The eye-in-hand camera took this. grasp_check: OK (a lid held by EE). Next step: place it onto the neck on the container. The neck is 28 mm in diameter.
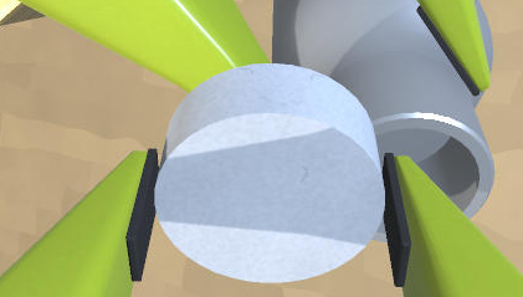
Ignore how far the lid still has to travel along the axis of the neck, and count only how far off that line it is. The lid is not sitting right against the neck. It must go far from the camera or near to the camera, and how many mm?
Far from the camera, by 10 mm.
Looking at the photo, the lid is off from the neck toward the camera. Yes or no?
Yes
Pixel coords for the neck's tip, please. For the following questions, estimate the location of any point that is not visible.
x=407, y=184
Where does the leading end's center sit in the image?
x=270, y=150
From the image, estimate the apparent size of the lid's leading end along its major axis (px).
209 px
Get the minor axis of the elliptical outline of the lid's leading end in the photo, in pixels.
162 px
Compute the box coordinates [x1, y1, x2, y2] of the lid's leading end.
[166, 62, 375, 225]
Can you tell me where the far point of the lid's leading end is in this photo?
x=283, y=224
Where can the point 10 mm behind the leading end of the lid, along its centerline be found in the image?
x=269, y=194
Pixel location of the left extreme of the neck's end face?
x=323, y=191
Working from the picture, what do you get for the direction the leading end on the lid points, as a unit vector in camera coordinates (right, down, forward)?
[0.01, -0.56, 0.83]
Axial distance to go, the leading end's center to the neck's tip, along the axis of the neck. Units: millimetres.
0 mm
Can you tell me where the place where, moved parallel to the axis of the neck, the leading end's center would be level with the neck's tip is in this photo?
x=270, y=149
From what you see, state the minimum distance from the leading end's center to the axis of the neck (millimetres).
23 mm
